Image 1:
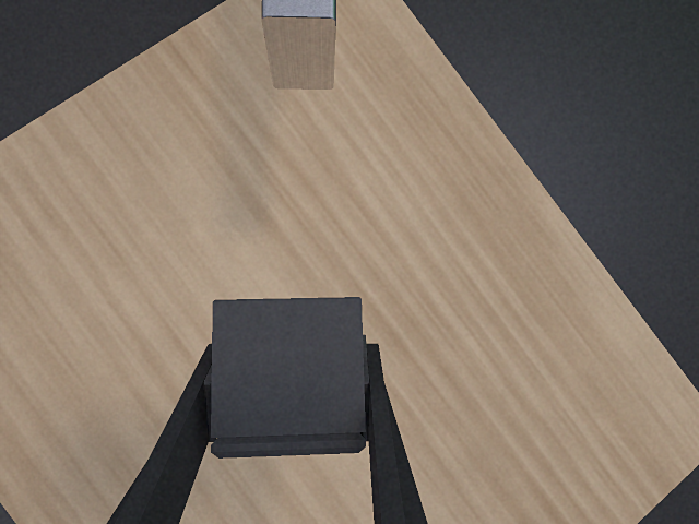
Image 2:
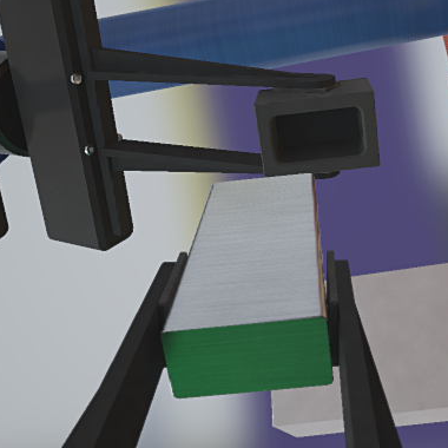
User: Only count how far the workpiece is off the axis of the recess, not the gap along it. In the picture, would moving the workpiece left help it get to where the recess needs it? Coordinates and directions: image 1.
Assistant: Yes

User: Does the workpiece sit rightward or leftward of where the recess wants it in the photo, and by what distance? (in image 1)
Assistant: Rightward, 2.8 mm

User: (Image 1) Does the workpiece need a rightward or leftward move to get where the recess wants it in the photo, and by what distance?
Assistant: Leftward, 2.8 mm

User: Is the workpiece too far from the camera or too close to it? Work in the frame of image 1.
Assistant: Too close to the camera, by 16.5 mm.
